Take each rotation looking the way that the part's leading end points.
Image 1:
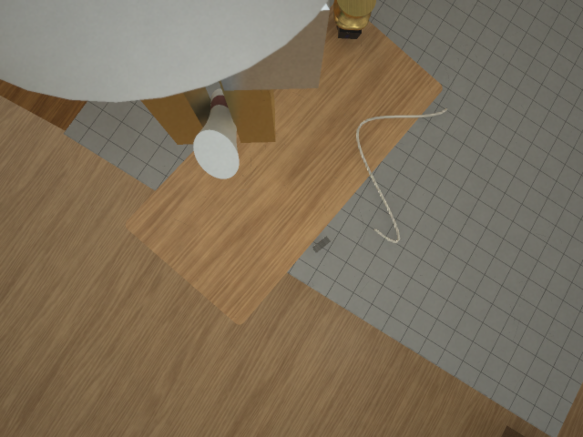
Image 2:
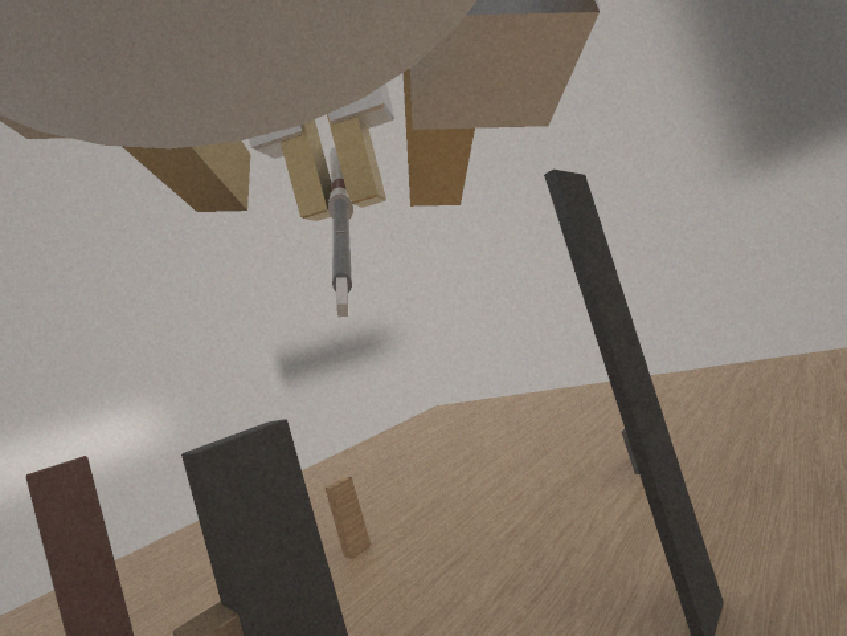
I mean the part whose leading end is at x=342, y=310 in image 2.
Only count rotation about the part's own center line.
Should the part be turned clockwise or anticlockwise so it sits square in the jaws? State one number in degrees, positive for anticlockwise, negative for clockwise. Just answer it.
-20.6
